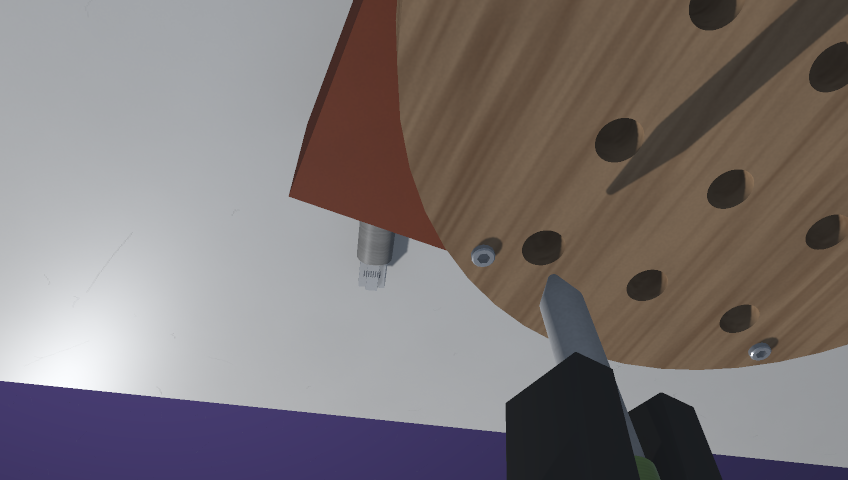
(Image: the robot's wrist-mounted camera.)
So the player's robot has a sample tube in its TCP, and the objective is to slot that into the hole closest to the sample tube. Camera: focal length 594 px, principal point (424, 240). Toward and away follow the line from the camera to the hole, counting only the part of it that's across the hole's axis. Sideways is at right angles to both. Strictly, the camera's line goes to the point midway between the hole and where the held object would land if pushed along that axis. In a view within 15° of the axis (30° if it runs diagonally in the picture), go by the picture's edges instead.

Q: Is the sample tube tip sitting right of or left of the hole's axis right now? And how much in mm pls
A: left, 0.2 mm

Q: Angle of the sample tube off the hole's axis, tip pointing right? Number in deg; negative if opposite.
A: 0

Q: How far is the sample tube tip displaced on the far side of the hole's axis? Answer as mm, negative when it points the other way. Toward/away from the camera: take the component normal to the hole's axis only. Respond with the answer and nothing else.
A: 0.3
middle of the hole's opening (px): (543, 248)
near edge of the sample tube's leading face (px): (551, 274)
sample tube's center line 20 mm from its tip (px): (572, 334)
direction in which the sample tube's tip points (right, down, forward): [-0.04, -0.59, 0.81]
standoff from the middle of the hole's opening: 12.1 mm
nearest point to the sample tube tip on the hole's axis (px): (553, 277)
